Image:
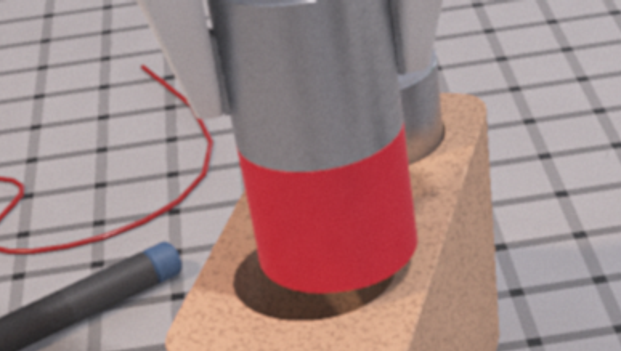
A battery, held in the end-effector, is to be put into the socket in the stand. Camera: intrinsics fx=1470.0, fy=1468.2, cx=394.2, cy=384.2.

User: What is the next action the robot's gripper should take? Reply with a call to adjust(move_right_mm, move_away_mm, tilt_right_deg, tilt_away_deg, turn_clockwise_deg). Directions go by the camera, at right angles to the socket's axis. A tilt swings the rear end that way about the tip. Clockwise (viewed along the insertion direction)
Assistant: adjust(-5.7, -0.5, 1, -1, 0)

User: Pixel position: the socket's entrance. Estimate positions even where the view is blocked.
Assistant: (314, 272)

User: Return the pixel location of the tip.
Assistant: (338, 248)

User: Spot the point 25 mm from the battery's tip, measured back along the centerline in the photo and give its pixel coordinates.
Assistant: (321, 141)

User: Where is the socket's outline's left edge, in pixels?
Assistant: (232, 284)

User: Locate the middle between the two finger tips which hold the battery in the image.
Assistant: (313, 91)

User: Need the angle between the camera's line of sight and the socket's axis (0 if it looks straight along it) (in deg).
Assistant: 56

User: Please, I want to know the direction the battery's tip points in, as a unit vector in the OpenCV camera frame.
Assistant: [0.11, 0.78, 0.61]

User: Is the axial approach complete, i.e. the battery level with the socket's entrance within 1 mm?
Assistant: No

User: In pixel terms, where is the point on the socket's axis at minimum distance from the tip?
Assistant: (311, 253)

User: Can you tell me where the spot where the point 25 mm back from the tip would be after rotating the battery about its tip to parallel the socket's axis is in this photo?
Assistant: (324, 141)

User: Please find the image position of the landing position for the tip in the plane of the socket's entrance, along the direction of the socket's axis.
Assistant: (341, 267)
